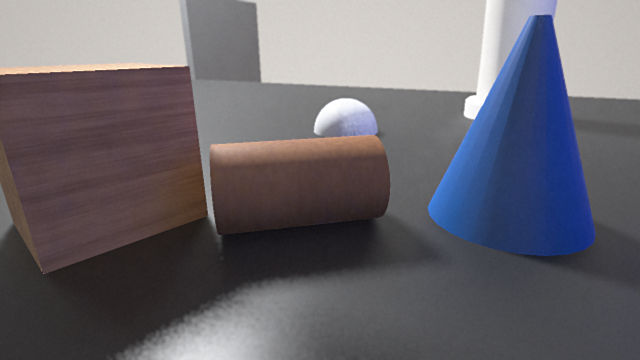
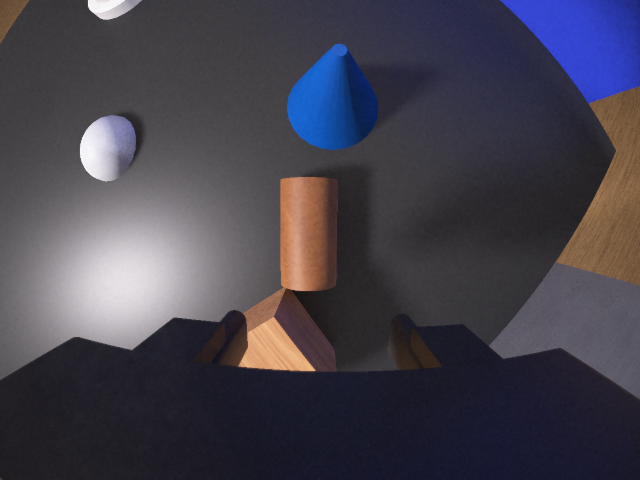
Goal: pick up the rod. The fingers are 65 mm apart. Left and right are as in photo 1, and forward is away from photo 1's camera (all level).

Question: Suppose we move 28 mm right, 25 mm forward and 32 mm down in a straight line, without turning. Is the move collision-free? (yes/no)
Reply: yes
